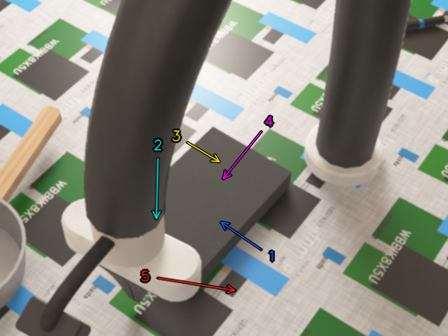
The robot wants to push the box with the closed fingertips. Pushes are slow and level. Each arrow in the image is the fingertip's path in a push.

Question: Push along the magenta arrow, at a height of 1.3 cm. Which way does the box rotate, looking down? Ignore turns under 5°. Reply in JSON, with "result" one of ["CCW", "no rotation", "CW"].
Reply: {"result": "no rotation"}
